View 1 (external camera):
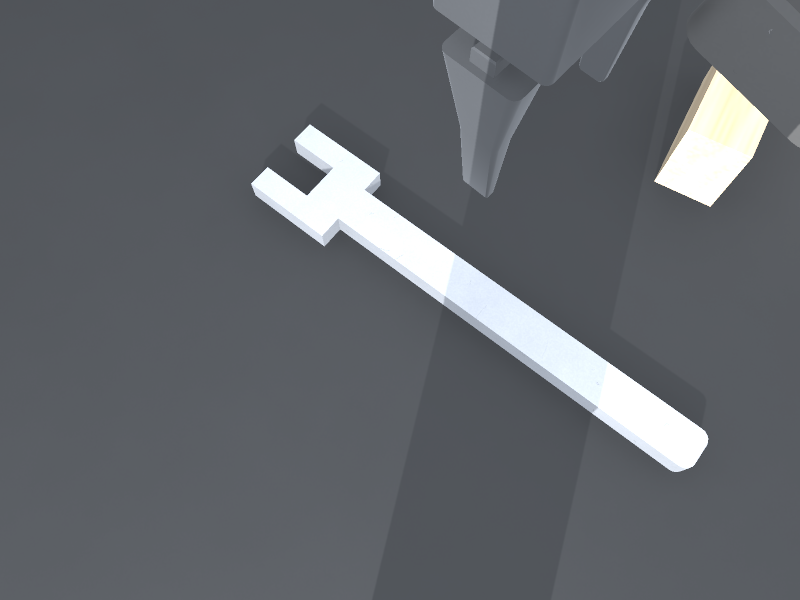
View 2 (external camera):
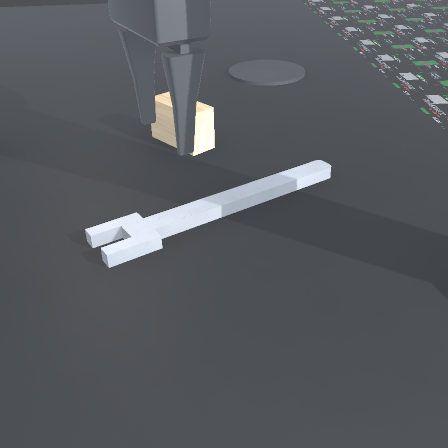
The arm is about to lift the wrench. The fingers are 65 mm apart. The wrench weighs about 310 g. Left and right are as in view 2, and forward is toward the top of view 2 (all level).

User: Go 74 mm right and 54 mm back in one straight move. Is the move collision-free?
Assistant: Yes.
